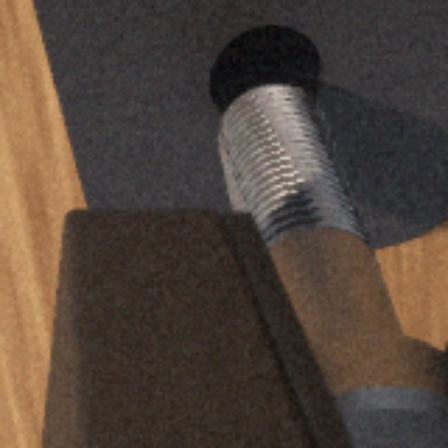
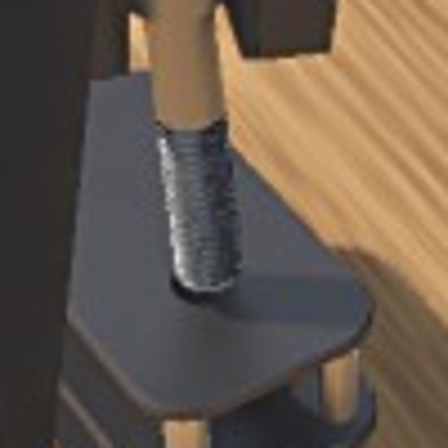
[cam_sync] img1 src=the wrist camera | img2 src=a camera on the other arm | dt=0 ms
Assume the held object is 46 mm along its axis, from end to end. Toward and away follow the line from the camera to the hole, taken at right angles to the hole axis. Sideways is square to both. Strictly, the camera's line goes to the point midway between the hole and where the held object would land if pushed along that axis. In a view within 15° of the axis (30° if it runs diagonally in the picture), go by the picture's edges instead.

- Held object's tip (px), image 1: (270, 130)
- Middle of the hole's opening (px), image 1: (265, 78)
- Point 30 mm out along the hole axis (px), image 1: (341, 269)
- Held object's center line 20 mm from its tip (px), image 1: (306, 254)
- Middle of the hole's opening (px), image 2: (207, 279)
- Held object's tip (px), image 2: (210, 269)
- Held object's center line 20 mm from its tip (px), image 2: (193, 133)
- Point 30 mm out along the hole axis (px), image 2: (191, 75)
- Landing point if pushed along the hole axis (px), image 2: (212, 294)
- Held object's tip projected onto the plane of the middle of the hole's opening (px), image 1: (262, 109)

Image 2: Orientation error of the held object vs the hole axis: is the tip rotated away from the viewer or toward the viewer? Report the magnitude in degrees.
0°

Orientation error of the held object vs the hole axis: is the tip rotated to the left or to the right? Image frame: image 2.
Right

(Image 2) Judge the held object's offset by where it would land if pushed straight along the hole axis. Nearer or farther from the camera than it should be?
nearer

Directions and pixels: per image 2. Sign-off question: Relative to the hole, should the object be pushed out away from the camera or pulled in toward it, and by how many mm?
Out away from the camera, 2.5 mm

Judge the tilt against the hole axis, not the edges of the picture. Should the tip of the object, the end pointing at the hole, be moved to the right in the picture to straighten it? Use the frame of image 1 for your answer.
No

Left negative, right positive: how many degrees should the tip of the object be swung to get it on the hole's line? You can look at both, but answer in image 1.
-2°
